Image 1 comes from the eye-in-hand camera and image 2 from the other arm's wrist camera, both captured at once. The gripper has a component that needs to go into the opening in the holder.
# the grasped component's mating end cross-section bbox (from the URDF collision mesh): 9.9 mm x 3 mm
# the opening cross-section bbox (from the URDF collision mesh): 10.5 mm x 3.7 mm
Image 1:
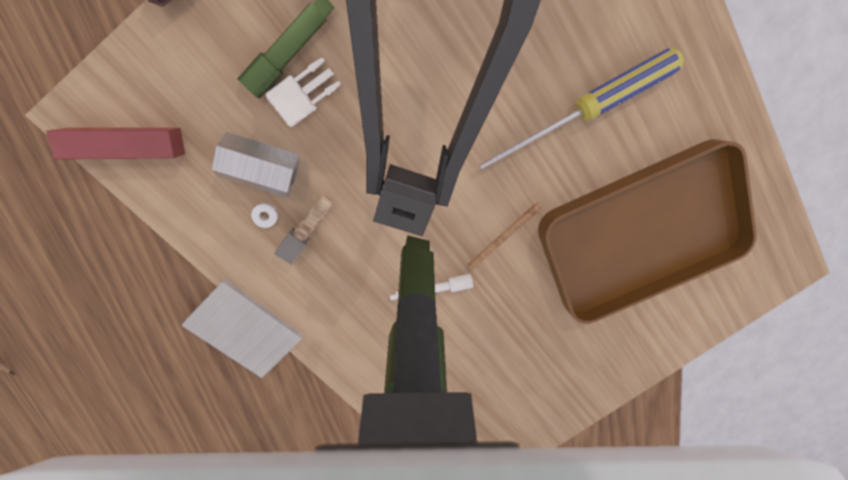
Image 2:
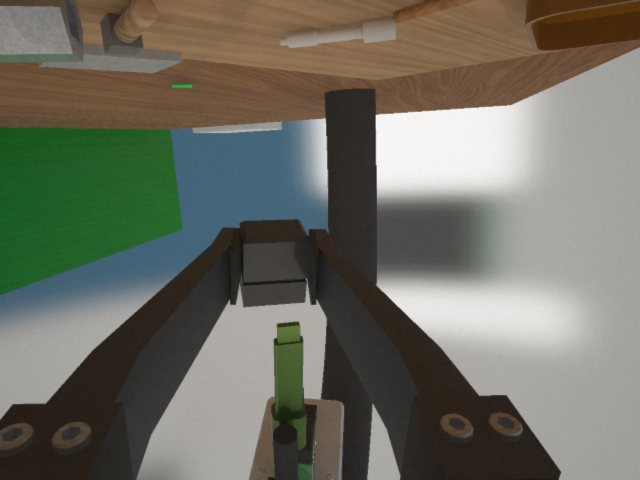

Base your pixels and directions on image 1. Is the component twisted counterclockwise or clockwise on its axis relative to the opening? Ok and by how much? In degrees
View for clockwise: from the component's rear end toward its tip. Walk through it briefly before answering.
Across its tip, its midline runs from (406, 237) to (428, 243)
Matched to the opening, that would run from (407, 237) to (428, 243)
So it's rolled about 2° counterclockwise
Final answer: counterclockwise, 2°

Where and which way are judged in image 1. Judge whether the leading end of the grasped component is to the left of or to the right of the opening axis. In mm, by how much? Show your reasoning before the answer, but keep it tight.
Tip at (417, 240), opening at (403, 214)
Gap along the axis ≈ 17.3 mm
Pushed straight in, it lands at (419, 219)
Its miss has a component of 16.9 px right
Scale that way ≈ 2.2 px/mm
Offset = 16.9 / 2.2 = 7.7 mm
Final answer: right, 7.7 mm

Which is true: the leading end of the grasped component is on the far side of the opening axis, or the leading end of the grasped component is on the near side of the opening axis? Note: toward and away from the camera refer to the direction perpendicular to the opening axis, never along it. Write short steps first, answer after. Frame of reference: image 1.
Image 1: tip at (417, 240), opening at (403, 214)
Image 2: tip at (288, 324), opening at (271, 292)
Let g be the gap along the axis, d the offset away from image 1's camera, and s the offset to the right in image 1
s ≈ 7.7 mm
In image 1 it looks 9.9 mm out along the axis: 0.52 g + 0.85 d - 0.03 s = 9.9
In image 2 it looks 13.5 mm out along the axis: 0.82 g - 0.57 d + 0.02 s = 13.5
Solving: g = 17.2 mm, d = 1.4 mm
Final answer: far side

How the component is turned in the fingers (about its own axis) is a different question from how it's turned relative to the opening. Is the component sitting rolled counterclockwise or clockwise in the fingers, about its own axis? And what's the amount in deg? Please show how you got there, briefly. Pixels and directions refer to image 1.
Across its tip, its midline runs from (406, 237) to (428, 243)
Square in the fingers, that would run from (406, 240) to (428, 240)
So it's rolled about 17° clockwise
Final answer: clockwise, 17°

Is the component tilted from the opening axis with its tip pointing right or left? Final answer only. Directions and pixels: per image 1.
left

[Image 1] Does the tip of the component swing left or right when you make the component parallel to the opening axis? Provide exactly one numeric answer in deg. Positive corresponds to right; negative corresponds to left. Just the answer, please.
3
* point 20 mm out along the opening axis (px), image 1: (399, 238)
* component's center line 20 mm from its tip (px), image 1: (417, 270)
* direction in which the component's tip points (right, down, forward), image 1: [0.00, -0.57, 0.82]
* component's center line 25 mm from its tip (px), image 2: (288, 367)
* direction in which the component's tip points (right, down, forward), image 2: [0.03, -0.88, -0.47]
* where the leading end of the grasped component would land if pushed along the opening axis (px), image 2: (290, 291)
